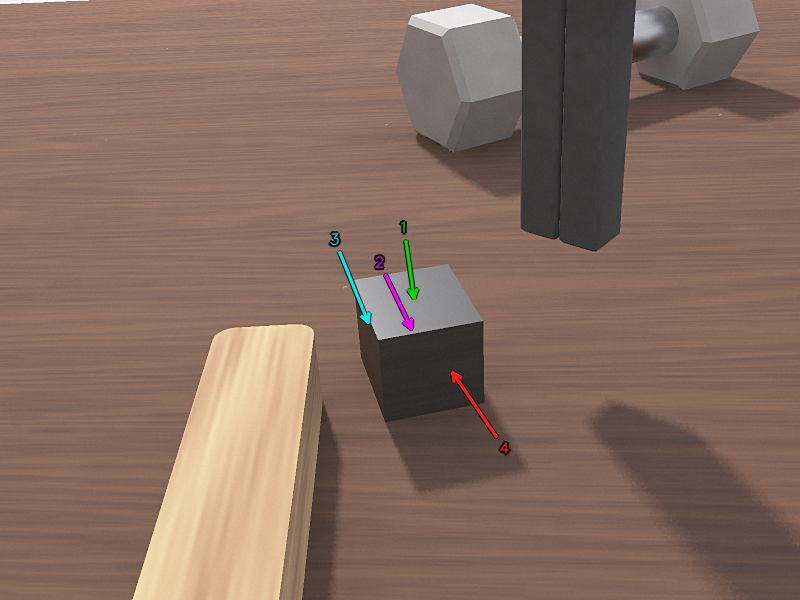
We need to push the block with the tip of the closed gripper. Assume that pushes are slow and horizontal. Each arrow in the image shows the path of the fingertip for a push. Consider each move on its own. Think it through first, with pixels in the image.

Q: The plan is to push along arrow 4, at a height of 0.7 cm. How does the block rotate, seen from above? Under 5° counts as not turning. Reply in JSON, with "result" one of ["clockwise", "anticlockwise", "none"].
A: Center of mass: (417, 340)
Path: (496, 436) to (452, 372)
Looking along the push, its line passes 0.6 cm right of the center of mass.
Pushing on the right turns it counterclockwise.
Answer: {"result": "anticlockwise"}

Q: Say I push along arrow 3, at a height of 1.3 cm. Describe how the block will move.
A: Center of mass: (417, 340)
Path: (339, 252) to (368, 322)
Looking along the push, its line passes 1.1 cm right of the center of mass.
Pushing on the right turns it counterclockwise.
Answer: It slides, and turns counterclockwise by about 25° (seen from above).
